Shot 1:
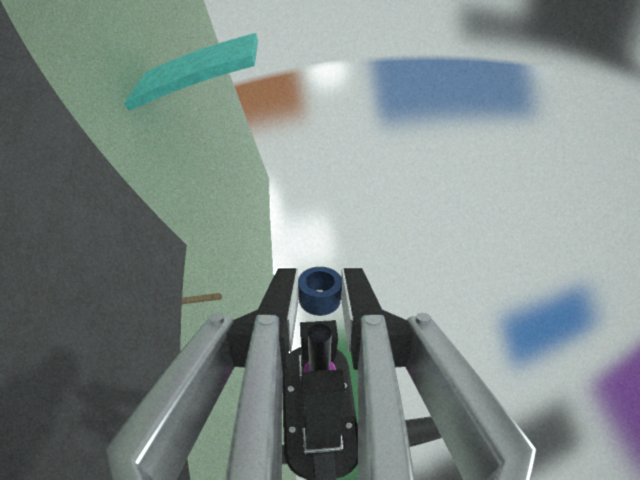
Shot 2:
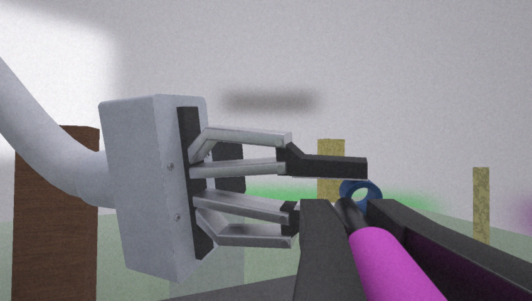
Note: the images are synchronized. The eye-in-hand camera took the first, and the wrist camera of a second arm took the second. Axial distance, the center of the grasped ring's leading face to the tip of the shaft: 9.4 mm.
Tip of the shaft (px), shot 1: (319, 332)
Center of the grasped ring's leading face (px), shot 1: (319, 300)
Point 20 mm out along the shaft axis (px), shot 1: (319, 301)
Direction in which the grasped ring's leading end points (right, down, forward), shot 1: [-0.02, 0.82, 0.58]
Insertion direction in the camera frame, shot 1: [0.00, 0.84, 0.55]
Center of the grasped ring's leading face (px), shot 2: (363, 199)
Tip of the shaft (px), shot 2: (345, 207)
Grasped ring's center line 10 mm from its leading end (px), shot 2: (357, 192)
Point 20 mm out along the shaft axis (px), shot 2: (336, 192)
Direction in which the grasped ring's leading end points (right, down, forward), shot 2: [-0.10, 0.16, -0.98]
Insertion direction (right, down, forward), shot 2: [-0.13, 0.15, -0.98]
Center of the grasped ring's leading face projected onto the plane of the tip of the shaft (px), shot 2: (370, 207)
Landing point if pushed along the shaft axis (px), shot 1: (319, 314)
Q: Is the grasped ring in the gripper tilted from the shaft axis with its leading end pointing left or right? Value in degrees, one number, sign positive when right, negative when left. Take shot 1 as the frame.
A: -1
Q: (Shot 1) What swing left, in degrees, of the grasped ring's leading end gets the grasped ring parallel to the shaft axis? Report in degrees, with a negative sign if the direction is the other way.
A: -1
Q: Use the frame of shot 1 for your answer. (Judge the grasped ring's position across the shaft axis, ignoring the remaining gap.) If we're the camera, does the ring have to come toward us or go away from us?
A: toward us
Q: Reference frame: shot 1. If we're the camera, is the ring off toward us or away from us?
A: away from us
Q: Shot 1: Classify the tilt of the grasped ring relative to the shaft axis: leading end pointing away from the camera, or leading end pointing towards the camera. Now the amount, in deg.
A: Away, 2 degrees
